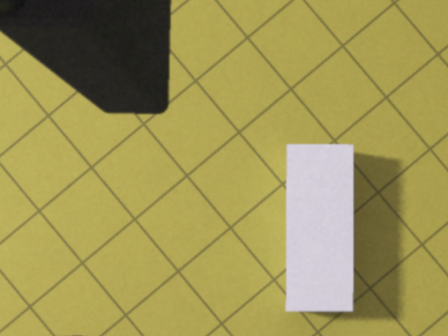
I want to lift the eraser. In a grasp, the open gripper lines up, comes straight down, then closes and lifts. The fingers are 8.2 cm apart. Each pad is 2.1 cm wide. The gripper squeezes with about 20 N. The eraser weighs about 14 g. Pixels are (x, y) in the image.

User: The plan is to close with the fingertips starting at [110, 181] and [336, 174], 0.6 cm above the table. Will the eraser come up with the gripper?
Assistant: No
